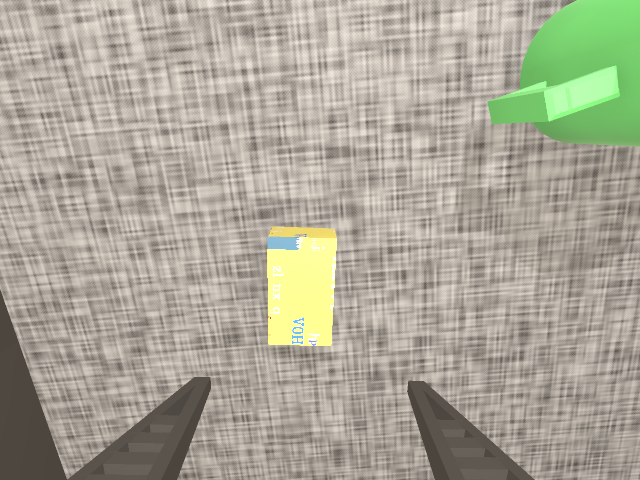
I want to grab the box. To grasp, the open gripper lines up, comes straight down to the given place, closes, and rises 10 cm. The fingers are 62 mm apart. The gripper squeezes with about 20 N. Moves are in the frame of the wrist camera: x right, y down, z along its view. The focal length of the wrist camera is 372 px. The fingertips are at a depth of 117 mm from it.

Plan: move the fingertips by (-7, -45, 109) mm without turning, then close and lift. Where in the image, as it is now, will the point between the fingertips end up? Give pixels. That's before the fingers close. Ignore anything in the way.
(302, 240)

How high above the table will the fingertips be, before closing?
9 mm

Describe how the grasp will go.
It's held firmly, and lifts cleanly.

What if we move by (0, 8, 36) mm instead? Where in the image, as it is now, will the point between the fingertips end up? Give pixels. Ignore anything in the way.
(312, 370)

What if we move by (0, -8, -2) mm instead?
(309, 359)
